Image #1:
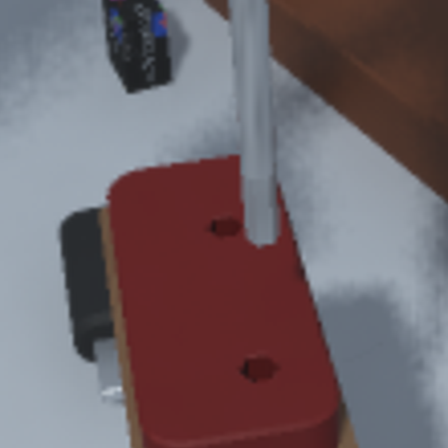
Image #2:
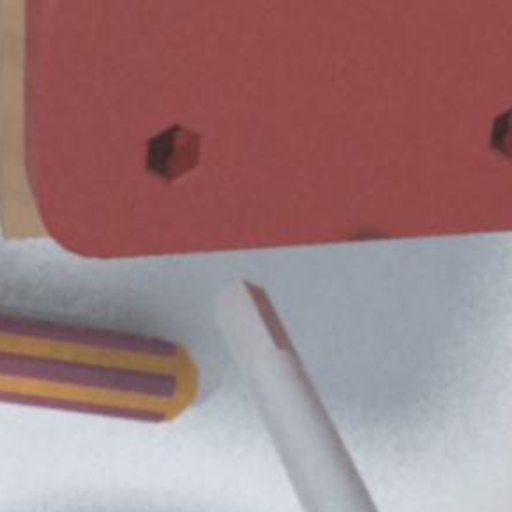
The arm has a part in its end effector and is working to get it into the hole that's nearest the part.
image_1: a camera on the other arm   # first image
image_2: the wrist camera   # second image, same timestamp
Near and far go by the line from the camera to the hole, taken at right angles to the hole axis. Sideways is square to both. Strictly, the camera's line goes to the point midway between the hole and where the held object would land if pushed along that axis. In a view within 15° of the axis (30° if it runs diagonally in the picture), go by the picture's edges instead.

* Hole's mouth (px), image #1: (259, 367)
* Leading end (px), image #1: (262, 237)
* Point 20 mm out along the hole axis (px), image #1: (250, 246)
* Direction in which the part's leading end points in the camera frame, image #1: [0.00, 0.75, 0.66]
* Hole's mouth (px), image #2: (174, 154)
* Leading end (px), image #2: (238, 301)
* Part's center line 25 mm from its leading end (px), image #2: (337, 505)
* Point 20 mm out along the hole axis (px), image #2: (236, 275)
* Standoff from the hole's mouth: 21.1 mm
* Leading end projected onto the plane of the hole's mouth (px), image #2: (174, 172)
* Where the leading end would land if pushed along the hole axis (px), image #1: (271, 364)
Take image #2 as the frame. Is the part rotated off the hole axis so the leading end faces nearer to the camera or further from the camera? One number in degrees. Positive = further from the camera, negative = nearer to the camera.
0
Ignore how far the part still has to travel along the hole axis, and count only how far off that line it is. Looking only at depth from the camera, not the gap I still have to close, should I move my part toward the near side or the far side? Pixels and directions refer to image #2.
Toward the near side.
